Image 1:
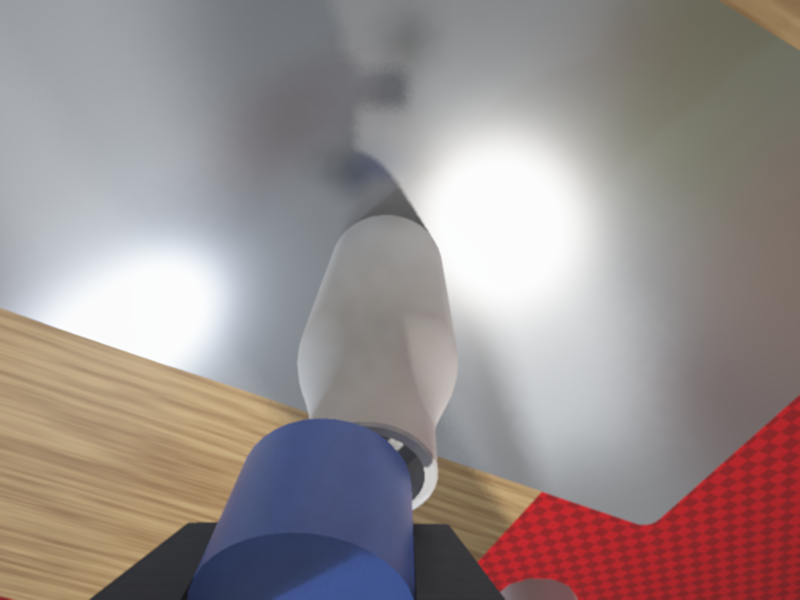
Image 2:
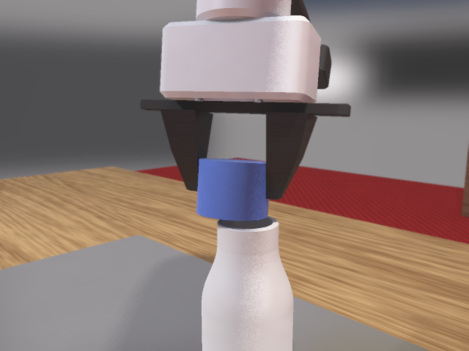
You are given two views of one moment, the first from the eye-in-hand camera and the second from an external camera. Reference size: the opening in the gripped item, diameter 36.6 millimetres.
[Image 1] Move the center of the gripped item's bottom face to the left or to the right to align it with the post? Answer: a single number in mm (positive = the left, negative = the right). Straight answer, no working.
-9.5
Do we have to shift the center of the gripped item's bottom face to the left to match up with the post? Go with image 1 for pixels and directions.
No
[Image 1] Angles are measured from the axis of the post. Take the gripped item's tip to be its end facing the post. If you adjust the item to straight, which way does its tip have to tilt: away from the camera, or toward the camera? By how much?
Toward the camera, 6.6 degrees
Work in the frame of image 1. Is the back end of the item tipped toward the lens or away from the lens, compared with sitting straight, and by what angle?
Toward the lens, 6.6°
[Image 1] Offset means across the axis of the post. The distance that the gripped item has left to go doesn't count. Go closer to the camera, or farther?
Closer.
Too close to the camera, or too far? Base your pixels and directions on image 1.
Too far.
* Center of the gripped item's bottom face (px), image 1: x=326, y=487
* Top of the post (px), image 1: x=367, y=476
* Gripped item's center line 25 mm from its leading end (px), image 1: x=308, y=584
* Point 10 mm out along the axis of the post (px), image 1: x=364, y=511
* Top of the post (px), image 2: x=247, y=221
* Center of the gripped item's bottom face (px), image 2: x=232, y=214
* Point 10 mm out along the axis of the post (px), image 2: x=248, y=204
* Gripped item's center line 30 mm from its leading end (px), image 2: x=235, y=162
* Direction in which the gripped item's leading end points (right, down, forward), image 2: [-0.06, 1.00, 0.07]
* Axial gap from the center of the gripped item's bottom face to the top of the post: 3.3 mm
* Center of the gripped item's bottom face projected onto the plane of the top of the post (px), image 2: x=232, y=219
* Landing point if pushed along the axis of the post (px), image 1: x=328, y=476
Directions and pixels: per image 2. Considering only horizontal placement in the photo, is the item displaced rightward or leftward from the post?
It's displaced leftward.
